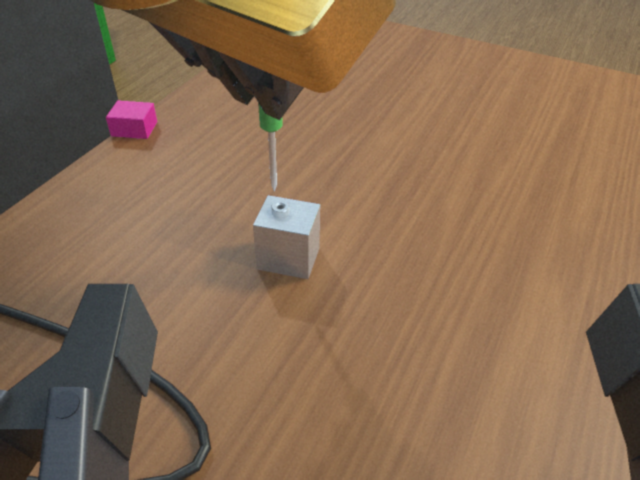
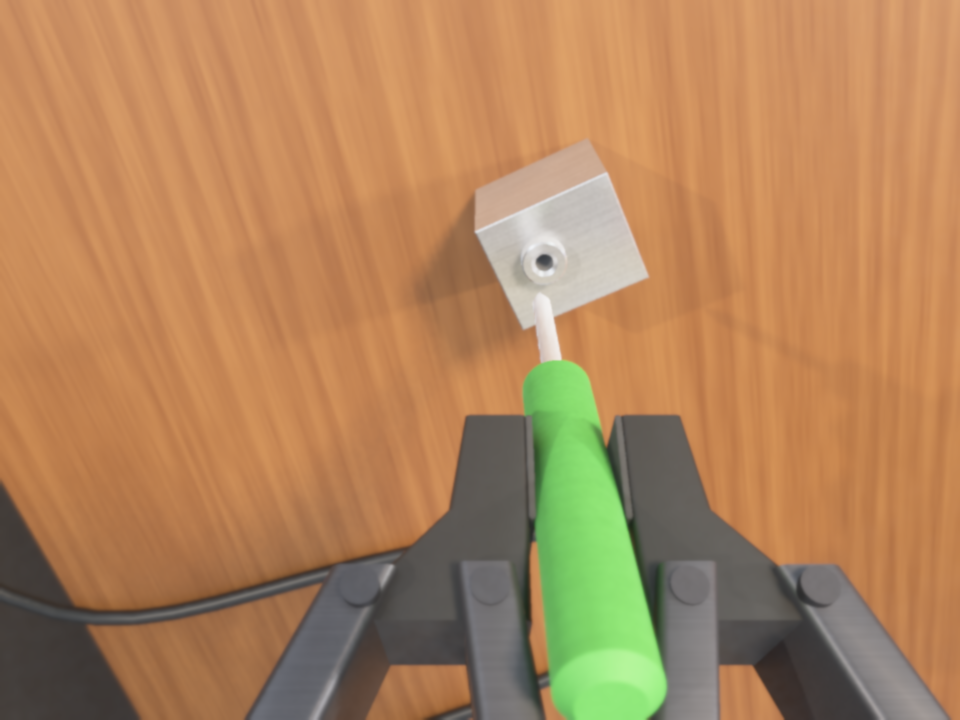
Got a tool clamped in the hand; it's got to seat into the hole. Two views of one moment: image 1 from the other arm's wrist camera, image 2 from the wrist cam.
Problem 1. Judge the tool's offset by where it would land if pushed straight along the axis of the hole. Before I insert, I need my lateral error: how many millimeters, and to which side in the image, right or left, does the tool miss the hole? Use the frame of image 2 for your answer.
2.3 mm, left
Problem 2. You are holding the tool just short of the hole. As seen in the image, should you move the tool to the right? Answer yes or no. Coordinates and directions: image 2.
Yes
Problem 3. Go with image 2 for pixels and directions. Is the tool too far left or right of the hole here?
left
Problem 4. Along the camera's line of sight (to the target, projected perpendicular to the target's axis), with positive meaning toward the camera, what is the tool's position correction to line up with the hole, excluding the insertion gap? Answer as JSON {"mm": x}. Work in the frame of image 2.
{"mm": 2.0}
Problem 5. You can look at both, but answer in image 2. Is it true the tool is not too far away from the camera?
No
